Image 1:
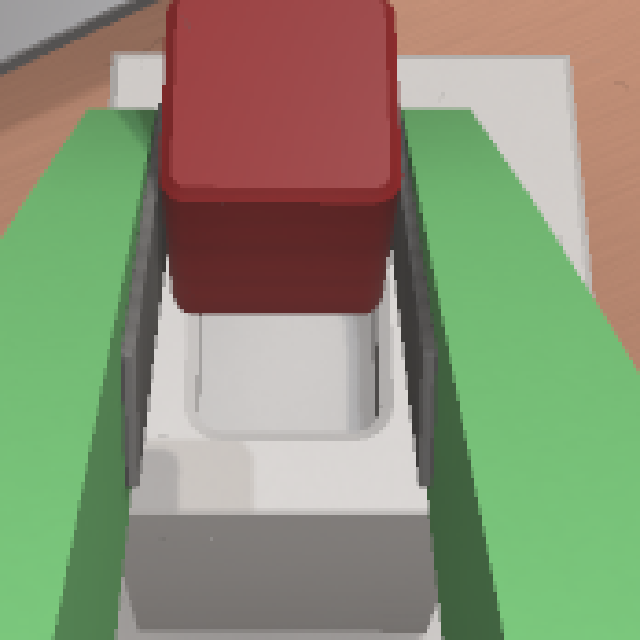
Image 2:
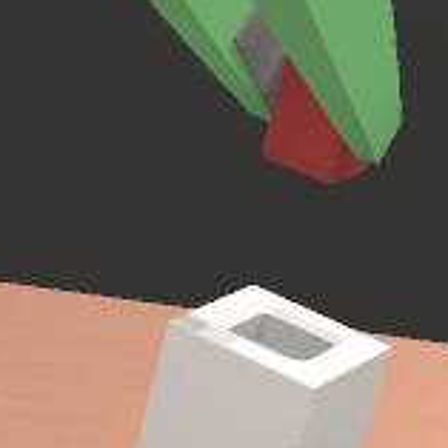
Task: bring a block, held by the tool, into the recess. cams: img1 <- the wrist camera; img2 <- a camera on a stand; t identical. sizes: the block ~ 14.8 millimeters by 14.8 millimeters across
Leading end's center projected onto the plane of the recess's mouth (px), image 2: (267, 334)
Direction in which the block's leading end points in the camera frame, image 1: [-0.01, 0.52, 0.85]
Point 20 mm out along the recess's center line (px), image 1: (292, 251)
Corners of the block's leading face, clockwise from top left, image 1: (187, 136), (367, 137), (372, 309), (181, 308)
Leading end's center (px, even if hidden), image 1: (277, 220)
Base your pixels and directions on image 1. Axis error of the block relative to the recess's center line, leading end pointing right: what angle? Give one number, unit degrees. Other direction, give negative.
0
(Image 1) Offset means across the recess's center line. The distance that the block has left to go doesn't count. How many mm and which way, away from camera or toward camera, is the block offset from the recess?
3.3 mm toward the camera.
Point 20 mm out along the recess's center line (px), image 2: (309, 233)
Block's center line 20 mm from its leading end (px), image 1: (280, 92)
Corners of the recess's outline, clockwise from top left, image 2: (223, 325), (266, 306), (339, 339), (298, 360)
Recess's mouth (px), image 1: (288, 339)
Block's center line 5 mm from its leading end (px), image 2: (320, 138)
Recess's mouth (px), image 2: (282, 332)
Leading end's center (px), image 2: (313, 164)
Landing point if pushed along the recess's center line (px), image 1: (273, 375)
